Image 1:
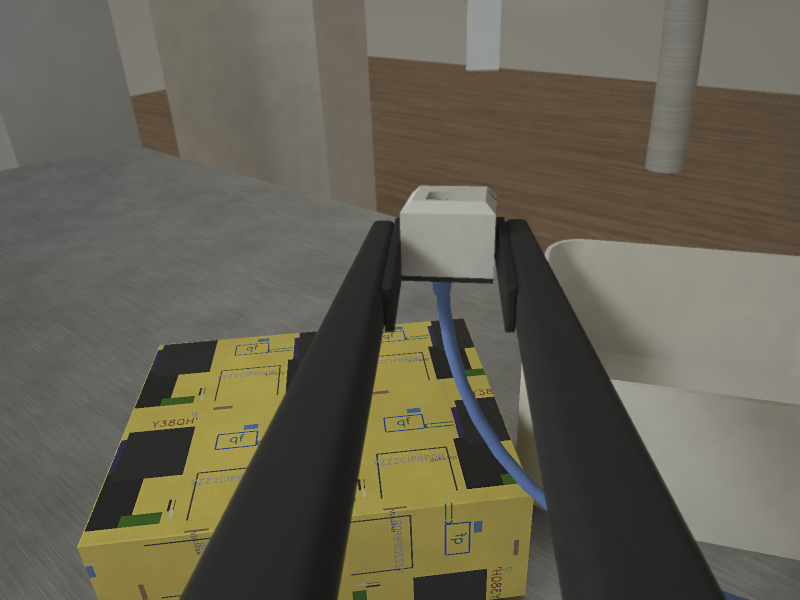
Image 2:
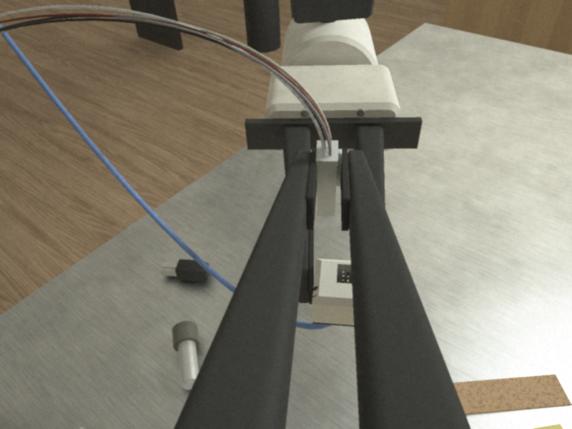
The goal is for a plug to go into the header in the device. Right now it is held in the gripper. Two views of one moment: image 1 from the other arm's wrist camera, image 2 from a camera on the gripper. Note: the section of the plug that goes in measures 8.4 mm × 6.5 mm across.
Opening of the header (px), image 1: [442, 195]
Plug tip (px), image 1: [482, 70]
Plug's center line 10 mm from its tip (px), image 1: [483, 17]
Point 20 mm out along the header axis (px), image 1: [443, 108]
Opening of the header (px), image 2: [345, 273]
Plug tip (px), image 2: [326, 208]
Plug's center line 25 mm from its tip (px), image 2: [327, 158]
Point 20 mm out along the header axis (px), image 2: [348, 244]
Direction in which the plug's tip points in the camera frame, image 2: [0.05, 0.64, 0.77]
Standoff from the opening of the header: 28 mm
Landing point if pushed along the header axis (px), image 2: [325, 251]
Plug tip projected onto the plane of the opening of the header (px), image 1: [478, 206]
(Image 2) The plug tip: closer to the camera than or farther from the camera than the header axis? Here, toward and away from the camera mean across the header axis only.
Farther
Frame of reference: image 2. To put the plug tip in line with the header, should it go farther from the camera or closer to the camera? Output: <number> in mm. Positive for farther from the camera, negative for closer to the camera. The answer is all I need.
-10
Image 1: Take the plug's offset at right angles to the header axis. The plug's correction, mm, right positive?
-8 mm
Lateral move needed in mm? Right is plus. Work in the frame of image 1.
-8 mm
